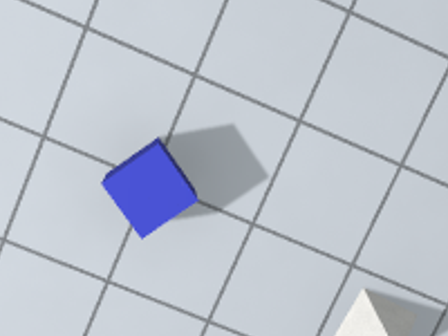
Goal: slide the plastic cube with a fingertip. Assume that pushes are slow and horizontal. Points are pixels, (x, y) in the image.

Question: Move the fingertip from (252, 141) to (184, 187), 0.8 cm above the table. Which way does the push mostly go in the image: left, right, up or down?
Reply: left

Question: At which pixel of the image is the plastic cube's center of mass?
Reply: (150, 186)

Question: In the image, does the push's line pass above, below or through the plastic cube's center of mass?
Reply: Below it

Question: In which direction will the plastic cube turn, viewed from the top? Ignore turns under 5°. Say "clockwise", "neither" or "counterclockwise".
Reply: clockwise
